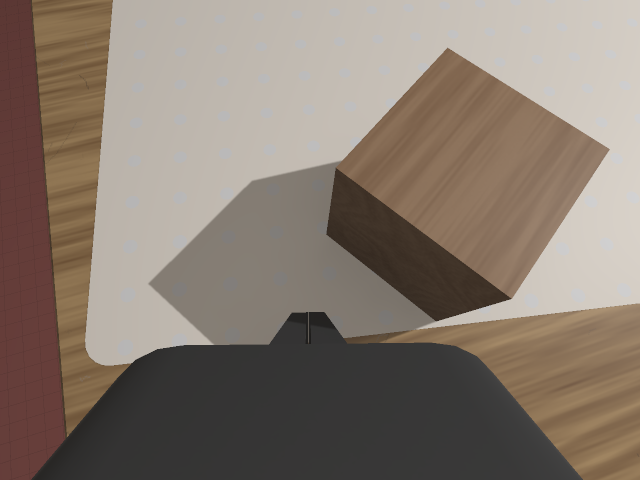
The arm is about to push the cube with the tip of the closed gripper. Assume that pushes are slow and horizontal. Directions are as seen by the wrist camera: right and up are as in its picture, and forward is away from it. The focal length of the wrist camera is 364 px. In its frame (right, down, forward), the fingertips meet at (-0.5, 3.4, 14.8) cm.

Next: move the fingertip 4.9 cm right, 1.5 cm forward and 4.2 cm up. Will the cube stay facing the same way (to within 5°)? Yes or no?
Yes

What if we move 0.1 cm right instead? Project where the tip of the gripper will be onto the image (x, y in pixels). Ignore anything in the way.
(311, 323)

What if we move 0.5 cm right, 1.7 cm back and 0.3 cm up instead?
(321, 327)
